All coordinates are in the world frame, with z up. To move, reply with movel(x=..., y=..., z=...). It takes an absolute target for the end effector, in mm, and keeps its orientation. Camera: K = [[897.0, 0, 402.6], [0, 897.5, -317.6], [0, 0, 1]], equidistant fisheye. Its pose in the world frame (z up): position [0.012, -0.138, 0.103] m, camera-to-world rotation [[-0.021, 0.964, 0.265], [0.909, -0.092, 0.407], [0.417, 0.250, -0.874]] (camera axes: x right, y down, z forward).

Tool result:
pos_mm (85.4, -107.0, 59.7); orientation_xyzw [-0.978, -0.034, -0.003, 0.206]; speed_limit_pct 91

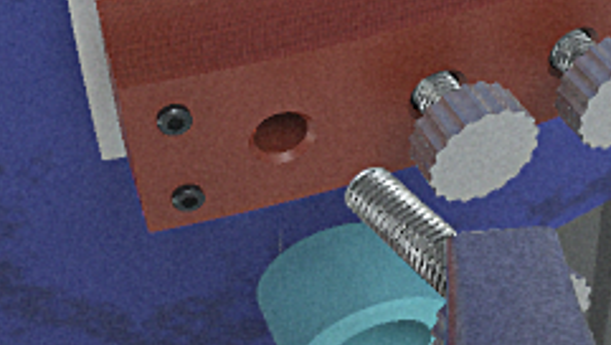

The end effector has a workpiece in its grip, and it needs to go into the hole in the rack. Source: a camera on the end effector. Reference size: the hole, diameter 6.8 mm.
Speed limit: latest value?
91%
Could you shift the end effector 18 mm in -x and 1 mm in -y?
movel(x=67.4, y=-108.0, z=59.7)
